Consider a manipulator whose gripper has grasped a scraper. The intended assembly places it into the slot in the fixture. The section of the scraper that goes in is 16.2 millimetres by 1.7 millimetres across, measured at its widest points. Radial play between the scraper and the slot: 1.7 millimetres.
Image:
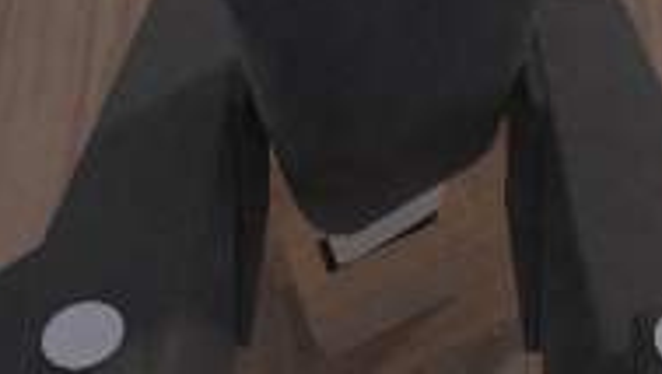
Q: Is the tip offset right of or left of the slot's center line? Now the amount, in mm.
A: 1.4 mm right
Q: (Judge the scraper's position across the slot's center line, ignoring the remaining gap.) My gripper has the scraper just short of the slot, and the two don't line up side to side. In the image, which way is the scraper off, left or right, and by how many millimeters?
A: Right, 1.4 mm
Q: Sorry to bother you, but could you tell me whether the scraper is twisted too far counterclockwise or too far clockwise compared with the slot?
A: Counterclockwise
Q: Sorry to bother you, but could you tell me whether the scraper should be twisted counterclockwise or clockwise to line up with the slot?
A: Clockwise
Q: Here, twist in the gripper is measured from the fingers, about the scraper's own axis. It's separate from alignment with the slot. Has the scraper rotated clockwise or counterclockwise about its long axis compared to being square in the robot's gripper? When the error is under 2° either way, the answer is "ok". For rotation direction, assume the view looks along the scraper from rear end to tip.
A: counterclockwise
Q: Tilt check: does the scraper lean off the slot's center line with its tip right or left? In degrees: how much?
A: 0°
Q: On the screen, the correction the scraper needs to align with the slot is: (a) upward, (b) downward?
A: (a) upward
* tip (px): [387, 236]
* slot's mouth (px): [378, 230]
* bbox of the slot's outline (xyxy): [316, 187, 439, 275]
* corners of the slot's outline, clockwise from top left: [316, 241], [426, 187], [439, 219], [328, 275]
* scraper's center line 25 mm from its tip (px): [387, 207]
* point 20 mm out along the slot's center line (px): [377, 211]
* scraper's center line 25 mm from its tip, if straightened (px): [387, 209]
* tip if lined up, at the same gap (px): [377, 208]
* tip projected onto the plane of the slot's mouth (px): [387, 256]
